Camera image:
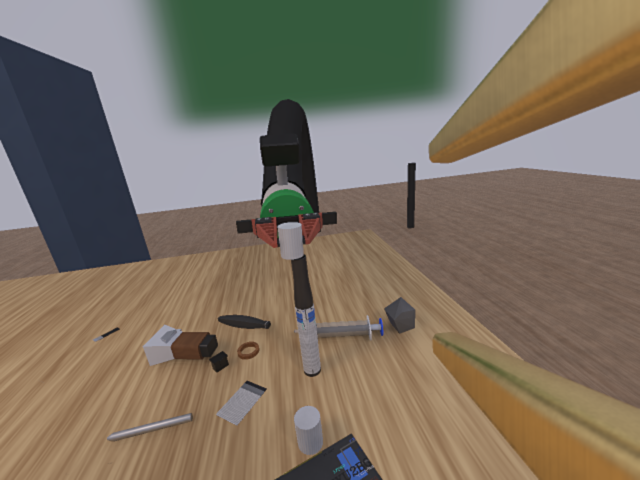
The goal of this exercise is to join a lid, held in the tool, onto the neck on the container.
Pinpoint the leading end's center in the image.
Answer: [292, 255]
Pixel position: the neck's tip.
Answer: [298, 256]
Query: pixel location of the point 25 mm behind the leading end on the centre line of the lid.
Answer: [289, 229]
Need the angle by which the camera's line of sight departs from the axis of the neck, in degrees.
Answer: 68°
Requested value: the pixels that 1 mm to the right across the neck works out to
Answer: 1.1
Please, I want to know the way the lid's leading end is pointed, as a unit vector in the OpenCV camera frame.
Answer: [0.06, 0.94, 0.33]
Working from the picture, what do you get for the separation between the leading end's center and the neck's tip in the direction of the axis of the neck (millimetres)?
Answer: 2 mm
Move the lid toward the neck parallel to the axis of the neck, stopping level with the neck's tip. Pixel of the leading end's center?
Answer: [292, 257]
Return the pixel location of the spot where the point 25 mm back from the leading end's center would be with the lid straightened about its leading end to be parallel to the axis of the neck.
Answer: [289, 229]
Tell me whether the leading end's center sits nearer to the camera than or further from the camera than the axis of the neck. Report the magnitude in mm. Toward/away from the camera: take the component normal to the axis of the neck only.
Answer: Can't tell exactly from this view: somewhere between 3 mm nearer and 7 mm further. A closer look or another angle would help.
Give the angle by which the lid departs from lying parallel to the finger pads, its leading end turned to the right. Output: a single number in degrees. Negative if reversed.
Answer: 0
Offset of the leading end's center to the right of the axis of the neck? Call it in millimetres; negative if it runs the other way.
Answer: -5
